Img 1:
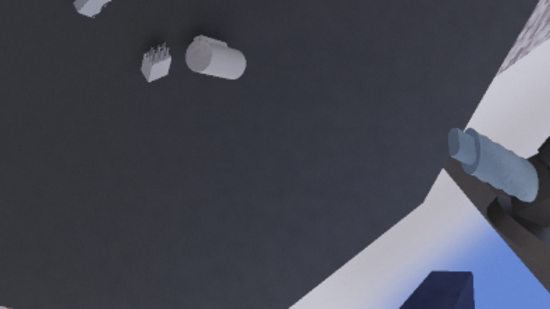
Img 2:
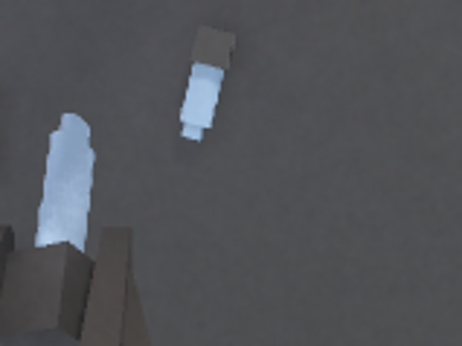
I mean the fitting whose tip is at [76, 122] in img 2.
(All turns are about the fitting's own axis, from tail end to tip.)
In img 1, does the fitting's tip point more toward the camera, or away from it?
Toward
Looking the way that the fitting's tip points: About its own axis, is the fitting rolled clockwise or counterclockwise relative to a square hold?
Counterclockwise
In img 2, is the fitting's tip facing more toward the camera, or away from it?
Away
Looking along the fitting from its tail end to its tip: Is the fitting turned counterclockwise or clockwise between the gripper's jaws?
Counterclockwise
